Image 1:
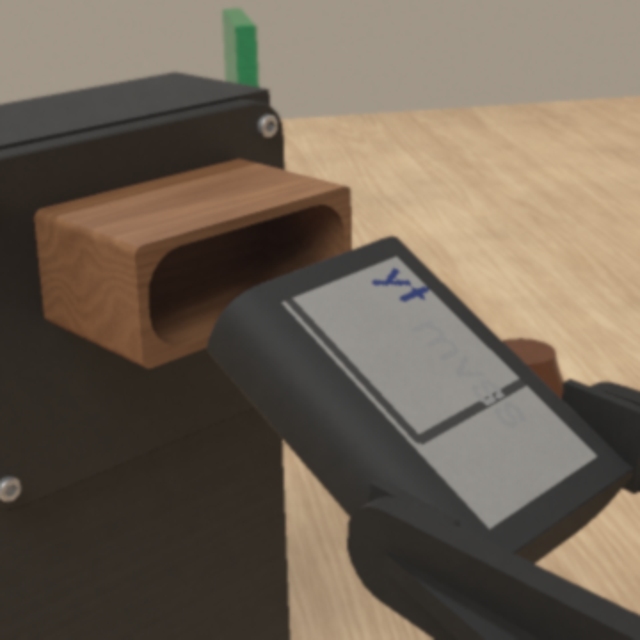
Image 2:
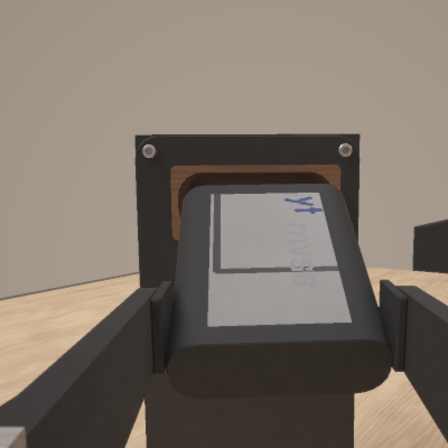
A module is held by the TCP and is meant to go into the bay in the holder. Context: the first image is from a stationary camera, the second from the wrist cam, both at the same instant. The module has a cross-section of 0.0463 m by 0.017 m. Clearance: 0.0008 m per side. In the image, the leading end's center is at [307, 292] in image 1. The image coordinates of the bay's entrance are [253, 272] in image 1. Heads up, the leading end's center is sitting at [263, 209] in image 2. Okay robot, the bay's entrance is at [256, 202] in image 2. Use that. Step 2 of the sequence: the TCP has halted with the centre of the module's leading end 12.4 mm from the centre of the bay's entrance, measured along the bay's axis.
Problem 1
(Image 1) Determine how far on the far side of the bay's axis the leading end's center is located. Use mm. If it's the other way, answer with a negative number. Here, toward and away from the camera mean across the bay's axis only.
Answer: +2.6

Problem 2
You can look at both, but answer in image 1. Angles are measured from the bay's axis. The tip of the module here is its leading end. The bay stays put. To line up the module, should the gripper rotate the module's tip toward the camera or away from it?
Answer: Rotate the tip 18° away from the camera.

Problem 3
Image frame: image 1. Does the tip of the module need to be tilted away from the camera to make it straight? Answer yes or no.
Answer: yes

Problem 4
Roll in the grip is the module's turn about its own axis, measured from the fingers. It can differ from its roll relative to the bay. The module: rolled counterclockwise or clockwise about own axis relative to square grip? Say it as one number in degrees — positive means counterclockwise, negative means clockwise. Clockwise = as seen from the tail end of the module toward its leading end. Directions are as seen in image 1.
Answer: -1

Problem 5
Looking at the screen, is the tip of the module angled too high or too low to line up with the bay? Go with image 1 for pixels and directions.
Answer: Too high

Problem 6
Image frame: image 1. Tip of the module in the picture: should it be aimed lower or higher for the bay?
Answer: lower
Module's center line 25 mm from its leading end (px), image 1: [399, 391]
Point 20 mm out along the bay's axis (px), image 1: [328, 298]
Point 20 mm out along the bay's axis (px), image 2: [256, 205]
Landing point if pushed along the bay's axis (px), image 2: [262, 207]
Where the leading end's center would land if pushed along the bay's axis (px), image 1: [262, 276]

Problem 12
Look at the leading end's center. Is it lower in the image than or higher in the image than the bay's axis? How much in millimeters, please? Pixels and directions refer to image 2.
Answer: 1.5 mm lower

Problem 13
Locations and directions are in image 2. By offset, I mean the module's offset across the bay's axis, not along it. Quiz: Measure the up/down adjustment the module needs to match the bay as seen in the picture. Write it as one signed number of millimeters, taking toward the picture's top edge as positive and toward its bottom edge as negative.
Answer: +1.5 mm
